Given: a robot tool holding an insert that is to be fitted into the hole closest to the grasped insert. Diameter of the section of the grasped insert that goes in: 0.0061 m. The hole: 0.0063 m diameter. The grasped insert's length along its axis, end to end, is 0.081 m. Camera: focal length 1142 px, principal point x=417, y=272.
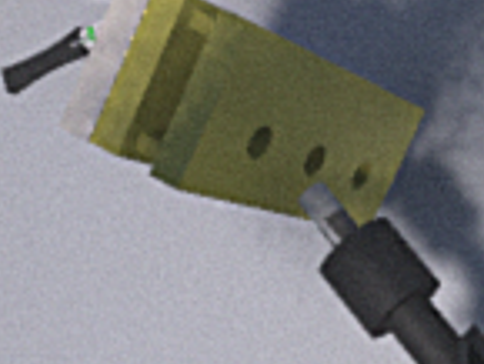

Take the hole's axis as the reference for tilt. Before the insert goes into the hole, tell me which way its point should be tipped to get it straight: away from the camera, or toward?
Away

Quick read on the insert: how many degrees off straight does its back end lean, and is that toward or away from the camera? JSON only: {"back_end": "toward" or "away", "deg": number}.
{"back_end": "away", "deg": 6}

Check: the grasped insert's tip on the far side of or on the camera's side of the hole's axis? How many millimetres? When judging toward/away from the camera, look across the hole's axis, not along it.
1.9 mm to the far side

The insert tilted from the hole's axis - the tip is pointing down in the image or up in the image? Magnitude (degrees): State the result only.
22° up

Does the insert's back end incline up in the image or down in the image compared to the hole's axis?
Down
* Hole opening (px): x=314, y=160
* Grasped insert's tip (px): x=311, y=193
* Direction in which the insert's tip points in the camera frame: [-0.62, -0.75, 0.25]
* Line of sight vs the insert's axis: 69°
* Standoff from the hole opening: 1.3 mm
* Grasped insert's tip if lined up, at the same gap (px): x=320, y=163
